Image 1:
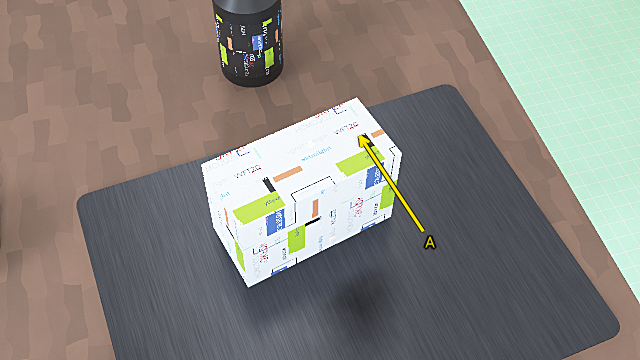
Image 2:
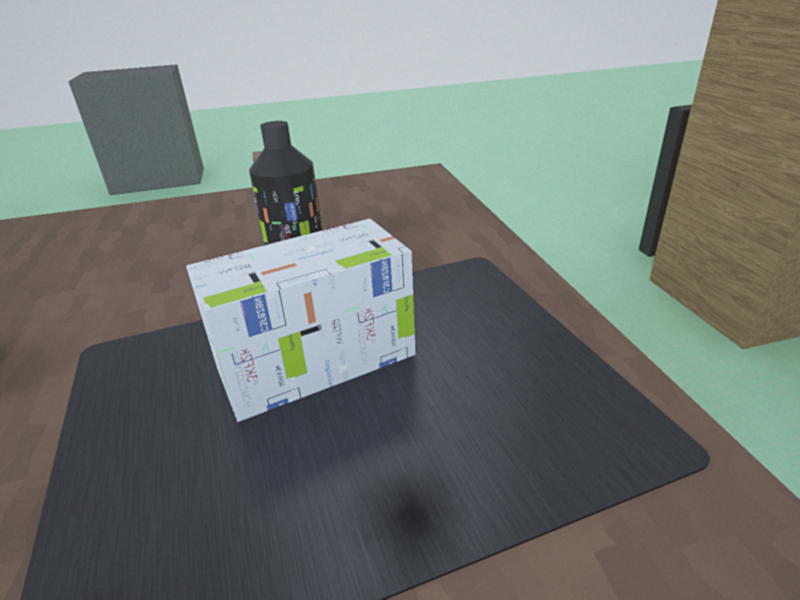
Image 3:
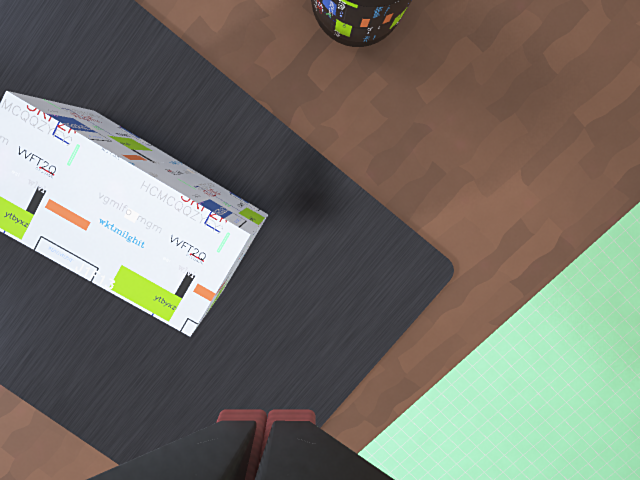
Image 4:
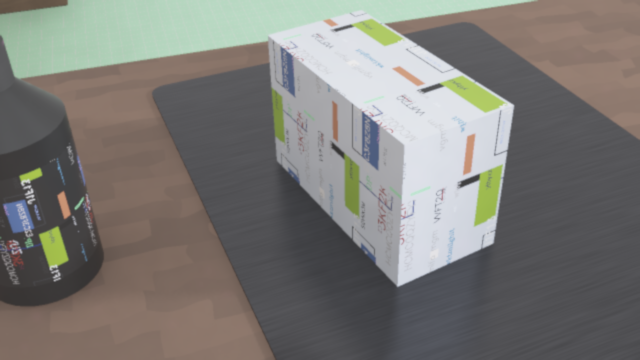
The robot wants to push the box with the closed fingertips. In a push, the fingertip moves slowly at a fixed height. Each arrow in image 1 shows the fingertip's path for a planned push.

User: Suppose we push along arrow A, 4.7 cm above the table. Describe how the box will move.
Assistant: It slides, and turns counterclockwise by about 45° (seen from above).
